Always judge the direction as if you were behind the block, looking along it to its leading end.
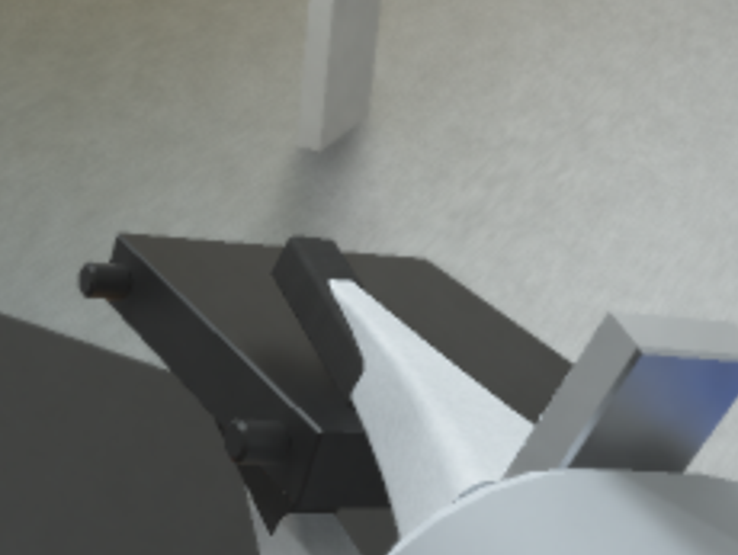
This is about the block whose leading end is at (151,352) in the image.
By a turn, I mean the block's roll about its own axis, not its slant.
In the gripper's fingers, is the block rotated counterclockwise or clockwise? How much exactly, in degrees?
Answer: 15 degrees clockwise
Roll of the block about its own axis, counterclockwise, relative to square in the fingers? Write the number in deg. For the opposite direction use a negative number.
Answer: -15
